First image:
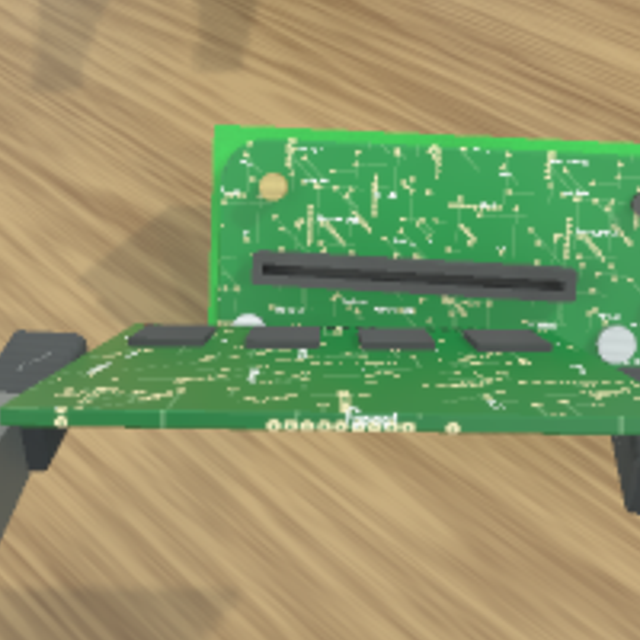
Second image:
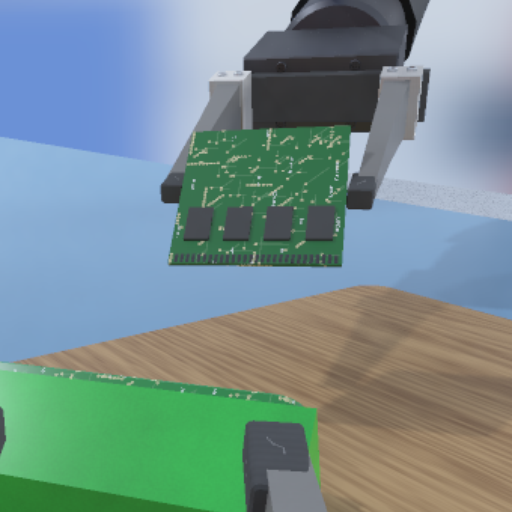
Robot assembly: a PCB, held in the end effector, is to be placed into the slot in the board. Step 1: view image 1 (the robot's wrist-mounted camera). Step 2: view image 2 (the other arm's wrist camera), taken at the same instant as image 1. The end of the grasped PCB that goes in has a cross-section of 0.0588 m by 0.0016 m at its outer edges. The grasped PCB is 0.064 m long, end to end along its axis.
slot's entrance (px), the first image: (412, 277)
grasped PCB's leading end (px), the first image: (340, 332)
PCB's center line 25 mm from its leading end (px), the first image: (343, 356)
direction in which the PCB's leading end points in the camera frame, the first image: [0.01, -0.11, 0.99]
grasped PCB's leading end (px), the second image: (252, 265)
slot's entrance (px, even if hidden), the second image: (184, 405)
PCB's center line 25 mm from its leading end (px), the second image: (259, 209)
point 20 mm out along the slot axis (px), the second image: (198, 353)
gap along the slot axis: 59.0 mm
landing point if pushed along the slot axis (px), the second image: (213, 411)
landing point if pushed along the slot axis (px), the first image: (364, 281)
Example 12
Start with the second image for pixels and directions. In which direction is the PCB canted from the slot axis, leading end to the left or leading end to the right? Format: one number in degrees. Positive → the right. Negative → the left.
6
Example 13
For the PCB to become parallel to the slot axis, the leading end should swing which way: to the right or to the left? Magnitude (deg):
6° left
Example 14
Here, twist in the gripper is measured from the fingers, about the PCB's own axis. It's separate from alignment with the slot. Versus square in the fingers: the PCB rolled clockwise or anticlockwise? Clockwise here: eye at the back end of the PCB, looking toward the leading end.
anticlockwise
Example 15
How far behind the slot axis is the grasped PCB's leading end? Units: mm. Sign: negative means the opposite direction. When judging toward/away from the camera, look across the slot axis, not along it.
-1.4
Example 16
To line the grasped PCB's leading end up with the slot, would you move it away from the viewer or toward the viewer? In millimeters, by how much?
1.4 mm away
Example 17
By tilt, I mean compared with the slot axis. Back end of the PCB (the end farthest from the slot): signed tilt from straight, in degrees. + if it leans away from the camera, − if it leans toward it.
-2°
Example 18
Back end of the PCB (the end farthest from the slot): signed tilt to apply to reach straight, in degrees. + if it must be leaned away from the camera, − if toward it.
2°
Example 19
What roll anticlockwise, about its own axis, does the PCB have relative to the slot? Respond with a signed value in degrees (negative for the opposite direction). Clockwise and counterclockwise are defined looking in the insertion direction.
2
